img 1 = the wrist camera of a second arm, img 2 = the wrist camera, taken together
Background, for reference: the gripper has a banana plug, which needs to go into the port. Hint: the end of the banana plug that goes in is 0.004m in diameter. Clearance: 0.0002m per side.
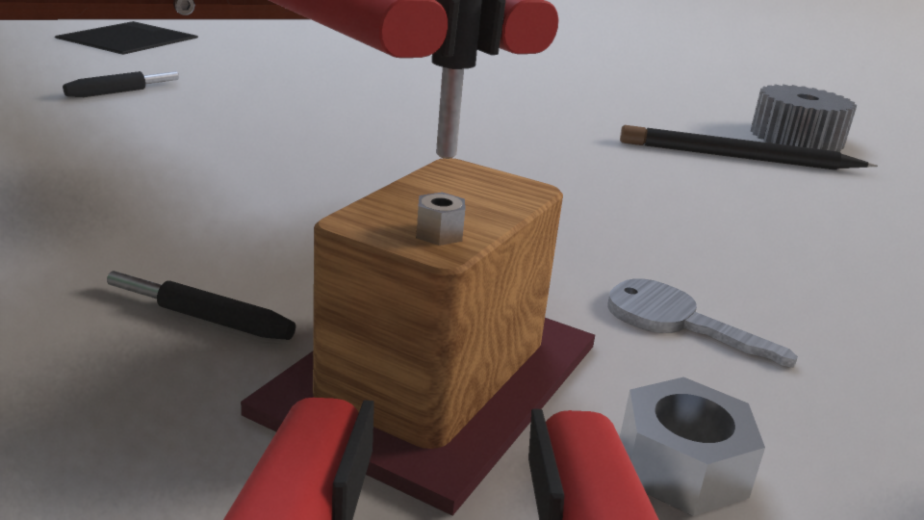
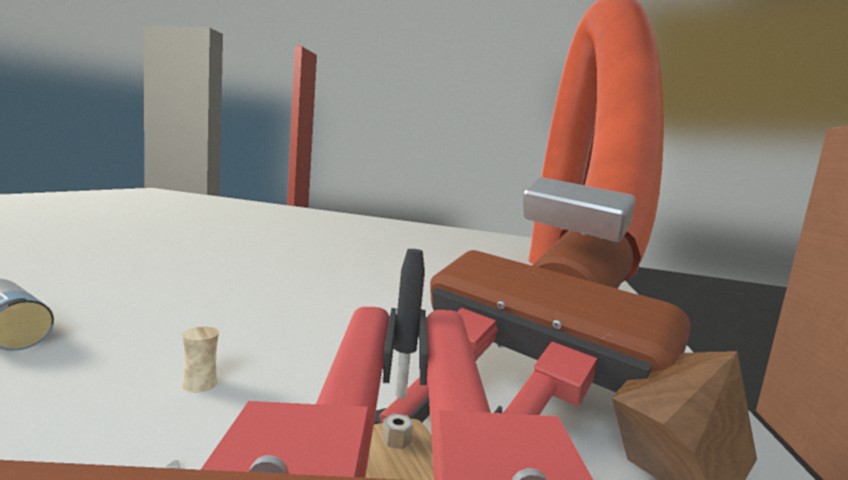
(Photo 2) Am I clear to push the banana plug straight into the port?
Yes. It's lined up and straight, so guide it straight in.
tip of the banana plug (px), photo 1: (446, 156)
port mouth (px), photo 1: (441, 202)
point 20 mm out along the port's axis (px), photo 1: (449, 103)
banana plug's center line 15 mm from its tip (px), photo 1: (452, 79)
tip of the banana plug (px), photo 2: (400, 396)
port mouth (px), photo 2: (398, 421)
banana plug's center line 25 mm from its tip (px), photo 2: (407, 329)
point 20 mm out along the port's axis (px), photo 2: (403, 369)
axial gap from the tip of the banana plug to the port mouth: 9.7 mm
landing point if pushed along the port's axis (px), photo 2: (398, 421)
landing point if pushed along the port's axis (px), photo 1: (442, 202)
